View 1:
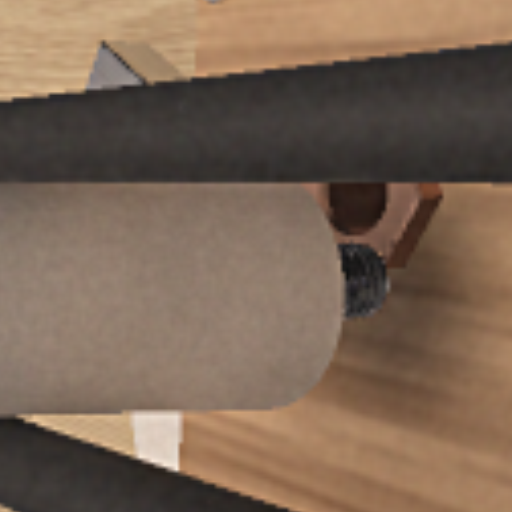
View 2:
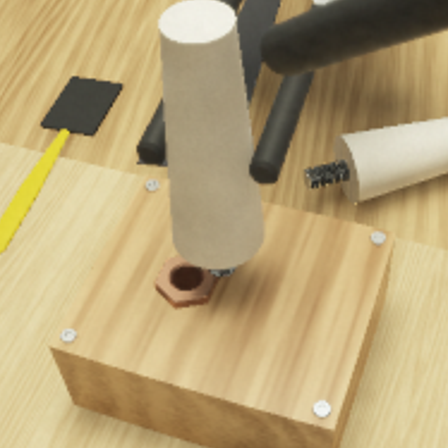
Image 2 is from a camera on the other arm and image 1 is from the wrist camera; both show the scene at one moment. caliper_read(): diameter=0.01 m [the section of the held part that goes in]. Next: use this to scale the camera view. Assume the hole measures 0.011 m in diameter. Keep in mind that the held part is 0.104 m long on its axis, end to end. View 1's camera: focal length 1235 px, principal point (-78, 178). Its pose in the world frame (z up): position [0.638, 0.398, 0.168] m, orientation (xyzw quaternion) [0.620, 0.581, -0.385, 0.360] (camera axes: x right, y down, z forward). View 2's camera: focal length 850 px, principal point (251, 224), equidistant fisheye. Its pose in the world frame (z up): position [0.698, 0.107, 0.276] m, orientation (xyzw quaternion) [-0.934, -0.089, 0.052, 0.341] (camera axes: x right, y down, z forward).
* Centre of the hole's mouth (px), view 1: (352, 189)
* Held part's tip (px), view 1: (362, 279)
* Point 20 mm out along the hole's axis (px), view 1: (236, 190)
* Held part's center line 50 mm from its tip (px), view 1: (36, 295)
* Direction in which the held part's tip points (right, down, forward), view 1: [0.90, 0.00, 0.44]
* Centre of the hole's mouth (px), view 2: (186, 276)
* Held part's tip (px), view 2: (222, 266)
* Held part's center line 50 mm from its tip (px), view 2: (211, 166)
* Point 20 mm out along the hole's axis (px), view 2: (180, 240)
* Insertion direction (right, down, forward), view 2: [0.04, 0.65, 0.76]
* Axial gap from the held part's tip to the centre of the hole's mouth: 3 mm
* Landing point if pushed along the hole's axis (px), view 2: (222, 272)
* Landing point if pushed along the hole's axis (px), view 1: (379, 278)
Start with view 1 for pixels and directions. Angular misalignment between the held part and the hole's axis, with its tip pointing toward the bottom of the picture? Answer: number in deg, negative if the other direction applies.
0
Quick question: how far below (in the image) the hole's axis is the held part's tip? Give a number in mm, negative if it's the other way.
+12
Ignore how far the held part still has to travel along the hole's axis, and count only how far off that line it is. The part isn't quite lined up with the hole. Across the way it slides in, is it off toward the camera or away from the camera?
toward
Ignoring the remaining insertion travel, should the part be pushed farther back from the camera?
Yes.
